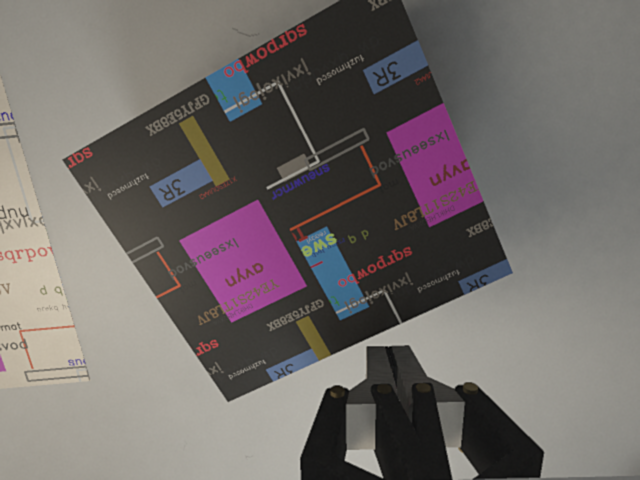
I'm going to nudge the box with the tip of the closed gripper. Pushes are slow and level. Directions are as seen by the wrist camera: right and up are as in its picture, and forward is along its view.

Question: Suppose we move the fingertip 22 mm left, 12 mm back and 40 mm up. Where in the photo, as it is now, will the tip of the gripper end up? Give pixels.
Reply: (332, 267)

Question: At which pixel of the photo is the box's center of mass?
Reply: (300, 200)

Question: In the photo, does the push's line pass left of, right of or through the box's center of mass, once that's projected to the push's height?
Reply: Through it

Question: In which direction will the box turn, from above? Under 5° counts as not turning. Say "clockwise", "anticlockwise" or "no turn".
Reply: no turn

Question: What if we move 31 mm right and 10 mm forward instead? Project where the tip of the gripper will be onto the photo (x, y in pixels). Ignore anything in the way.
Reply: (457, 357)

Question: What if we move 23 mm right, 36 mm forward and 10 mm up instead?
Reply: (422, 321)

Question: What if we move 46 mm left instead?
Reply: (271, 365)

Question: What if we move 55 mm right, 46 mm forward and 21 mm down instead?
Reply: (479, 378)

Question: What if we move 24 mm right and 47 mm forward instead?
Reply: (419, 337)

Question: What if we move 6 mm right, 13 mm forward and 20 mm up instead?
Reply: (395, 309)

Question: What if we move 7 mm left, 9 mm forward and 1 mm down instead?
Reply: (367, 360)

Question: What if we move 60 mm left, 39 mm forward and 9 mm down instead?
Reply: (253, 359)
